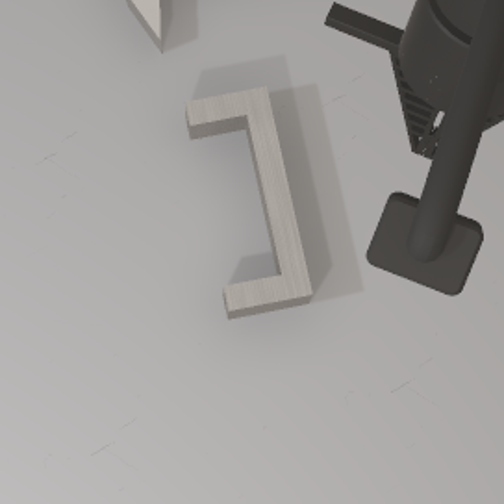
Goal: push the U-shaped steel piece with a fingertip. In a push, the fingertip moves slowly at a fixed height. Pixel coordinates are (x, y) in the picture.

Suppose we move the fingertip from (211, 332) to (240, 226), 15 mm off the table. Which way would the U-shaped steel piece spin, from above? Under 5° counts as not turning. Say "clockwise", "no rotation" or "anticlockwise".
no rotation
